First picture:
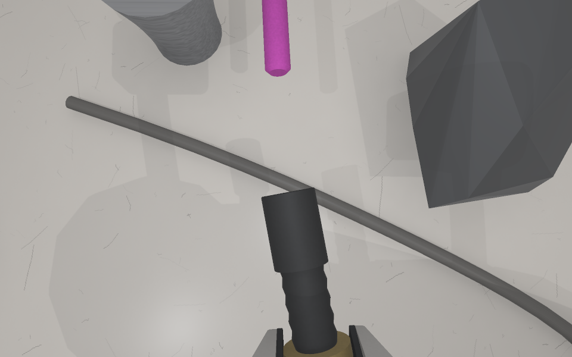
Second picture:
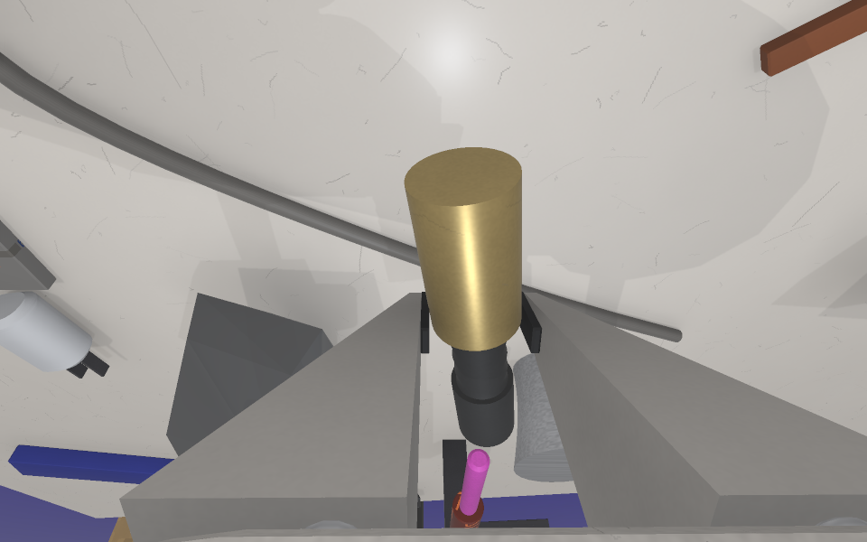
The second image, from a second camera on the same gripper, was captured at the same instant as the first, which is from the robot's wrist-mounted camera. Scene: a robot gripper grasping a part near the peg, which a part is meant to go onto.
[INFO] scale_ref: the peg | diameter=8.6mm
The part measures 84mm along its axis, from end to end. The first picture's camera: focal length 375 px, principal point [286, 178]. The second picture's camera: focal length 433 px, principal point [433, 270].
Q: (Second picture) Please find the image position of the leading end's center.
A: [486, 421]
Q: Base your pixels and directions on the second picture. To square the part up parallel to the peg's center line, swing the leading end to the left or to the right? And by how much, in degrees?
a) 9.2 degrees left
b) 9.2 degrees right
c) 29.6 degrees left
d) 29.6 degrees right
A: a
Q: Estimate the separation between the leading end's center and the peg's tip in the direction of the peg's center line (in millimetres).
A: 40.3
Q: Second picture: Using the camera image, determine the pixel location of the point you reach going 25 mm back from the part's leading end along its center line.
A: [481, 371]
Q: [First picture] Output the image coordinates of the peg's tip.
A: [278, 72]
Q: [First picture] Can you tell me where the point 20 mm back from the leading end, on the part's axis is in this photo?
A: [299, 256]
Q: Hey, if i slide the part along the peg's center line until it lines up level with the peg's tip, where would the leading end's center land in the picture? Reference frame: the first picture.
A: [281, 69]
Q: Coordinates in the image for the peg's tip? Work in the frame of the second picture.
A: [478, 459]
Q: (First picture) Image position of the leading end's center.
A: [287, 192]
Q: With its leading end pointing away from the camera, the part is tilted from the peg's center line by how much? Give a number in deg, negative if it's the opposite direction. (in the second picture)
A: -4.4
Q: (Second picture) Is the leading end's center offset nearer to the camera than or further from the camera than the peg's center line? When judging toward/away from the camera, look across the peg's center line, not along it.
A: nearer
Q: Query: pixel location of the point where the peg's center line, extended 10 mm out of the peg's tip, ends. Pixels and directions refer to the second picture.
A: [481, 449]
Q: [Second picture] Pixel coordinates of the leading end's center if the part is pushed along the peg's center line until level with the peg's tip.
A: [476, 465]
